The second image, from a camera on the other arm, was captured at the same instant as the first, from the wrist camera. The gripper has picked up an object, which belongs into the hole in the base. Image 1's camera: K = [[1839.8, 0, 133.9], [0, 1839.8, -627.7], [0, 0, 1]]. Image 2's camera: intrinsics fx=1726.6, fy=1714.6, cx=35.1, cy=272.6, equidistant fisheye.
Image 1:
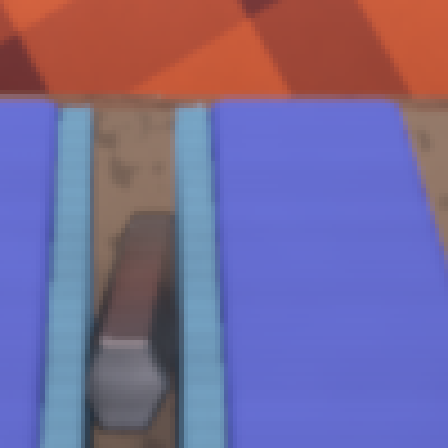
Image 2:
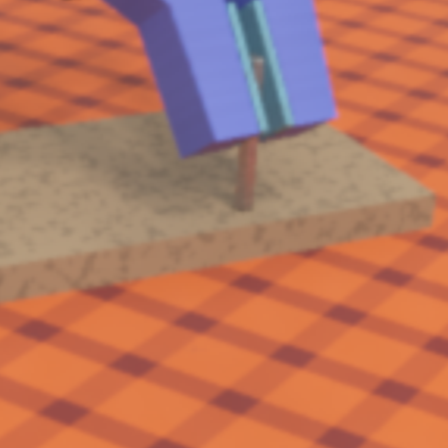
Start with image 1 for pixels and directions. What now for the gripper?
It's lined up and straight, so slide it straight in.
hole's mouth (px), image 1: (152, 247)
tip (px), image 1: (152, 246)
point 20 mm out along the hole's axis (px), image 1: (134, 329)
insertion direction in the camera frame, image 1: [0.05, 0.27, 0.96]
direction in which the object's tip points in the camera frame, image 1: [0.05, 0.27, 0.96]
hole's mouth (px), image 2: (243, 208)
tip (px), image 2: (243, 207)
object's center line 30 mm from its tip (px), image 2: (254, 58)
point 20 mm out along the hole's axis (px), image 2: (251, 109)
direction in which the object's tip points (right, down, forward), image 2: [-0.02, 0.90, 0.44]
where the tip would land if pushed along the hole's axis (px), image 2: (243, 208)
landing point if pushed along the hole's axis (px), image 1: (152, 246)

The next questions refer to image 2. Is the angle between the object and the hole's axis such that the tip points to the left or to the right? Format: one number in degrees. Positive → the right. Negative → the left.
0
